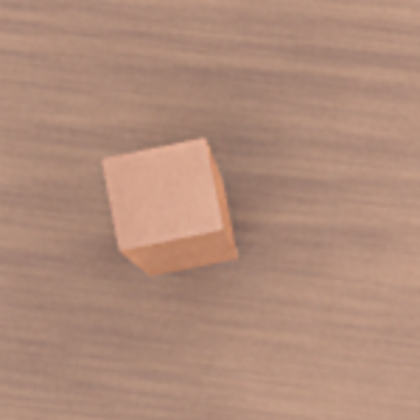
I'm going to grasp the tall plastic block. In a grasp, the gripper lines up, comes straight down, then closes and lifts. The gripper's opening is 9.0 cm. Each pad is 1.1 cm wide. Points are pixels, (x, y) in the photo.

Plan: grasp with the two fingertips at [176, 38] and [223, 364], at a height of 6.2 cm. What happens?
It's held firmly, and lifts cleanly.
